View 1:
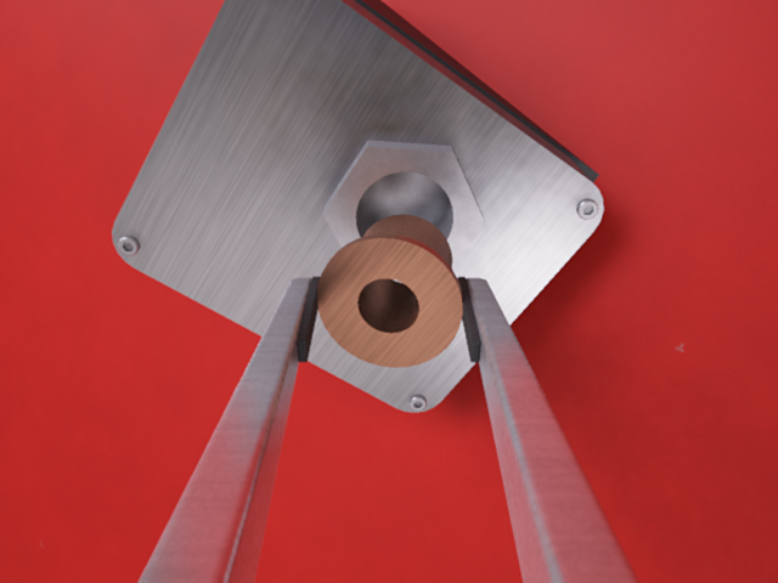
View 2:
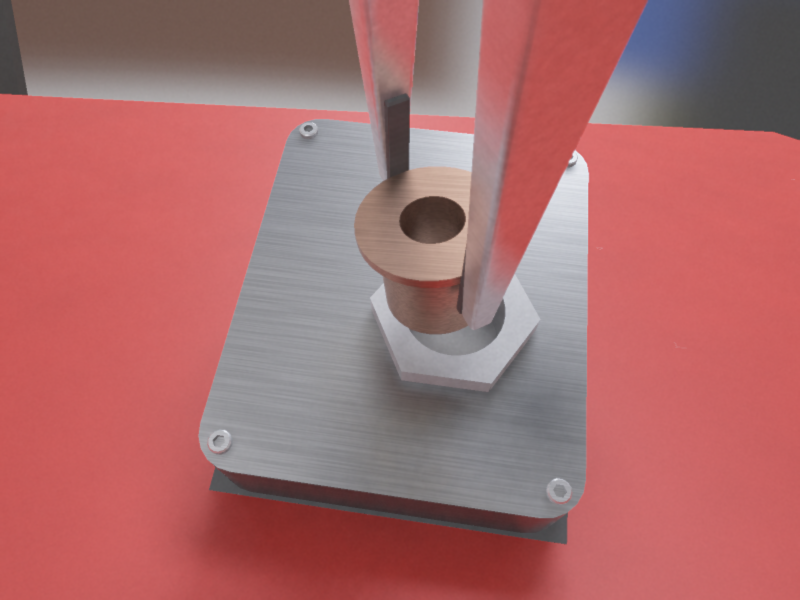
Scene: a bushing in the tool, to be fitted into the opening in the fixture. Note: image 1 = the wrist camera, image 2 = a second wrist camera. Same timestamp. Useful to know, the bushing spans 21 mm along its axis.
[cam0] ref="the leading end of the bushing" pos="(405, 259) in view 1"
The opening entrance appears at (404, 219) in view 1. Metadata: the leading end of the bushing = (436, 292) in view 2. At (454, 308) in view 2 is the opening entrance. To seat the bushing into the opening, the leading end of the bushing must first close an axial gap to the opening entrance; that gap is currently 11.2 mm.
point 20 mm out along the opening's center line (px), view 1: (406, 255)
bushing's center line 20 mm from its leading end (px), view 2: (432, 224)
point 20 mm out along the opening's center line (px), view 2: (461, 261)
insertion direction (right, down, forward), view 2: [0.01, 0.47, 0.88]
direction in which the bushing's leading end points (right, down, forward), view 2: [0.08, 0.60, 0.79]
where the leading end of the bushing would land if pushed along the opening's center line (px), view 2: (434, 316)
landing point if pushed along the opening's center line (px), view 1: (404, 238)
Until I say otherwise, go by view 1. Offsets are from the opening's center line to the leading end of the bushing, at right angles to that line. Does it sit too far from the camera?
Yes.
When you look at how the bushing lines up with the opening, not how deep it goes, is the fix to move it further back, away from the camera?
No
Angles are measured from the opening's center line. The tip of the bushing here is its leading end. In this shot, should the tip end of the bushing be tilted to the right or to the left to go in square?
It should be tilted to the left.
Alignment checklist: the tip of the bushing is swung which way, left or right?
right
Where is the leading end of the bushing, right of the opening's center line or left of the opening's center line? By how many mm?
0 mm
